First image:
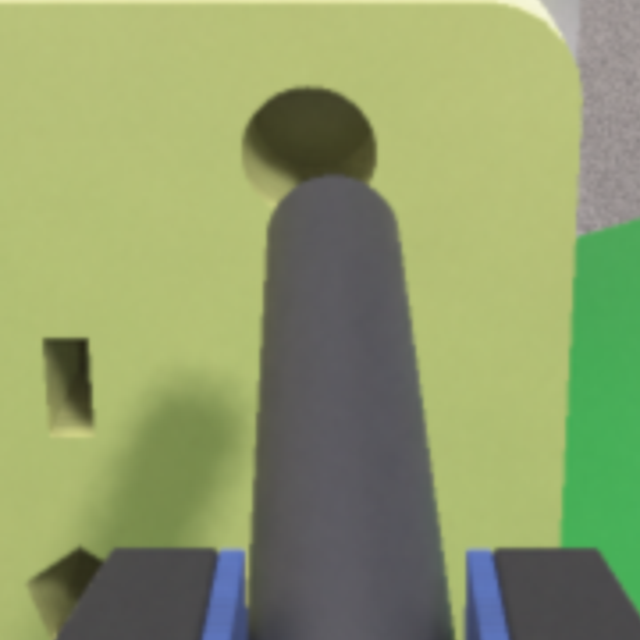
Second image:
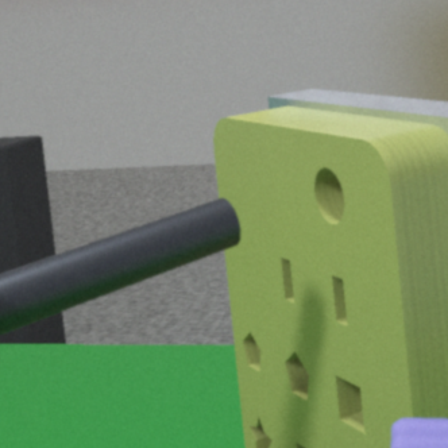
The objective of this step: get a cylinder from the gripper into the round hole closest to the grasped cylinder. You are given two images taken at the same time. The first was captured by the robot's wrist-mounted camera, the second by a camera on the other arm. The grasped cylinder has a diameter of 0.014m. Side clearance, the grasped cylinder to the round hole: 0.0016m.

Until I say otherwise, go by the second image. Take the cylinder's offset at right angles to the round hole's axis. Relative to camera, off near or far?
Near

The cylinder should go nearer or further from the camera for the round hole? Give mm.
Further, 3.5 mm.

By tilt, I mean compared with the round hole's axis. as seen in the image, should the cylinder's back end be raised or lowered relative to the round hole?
it should be raised.
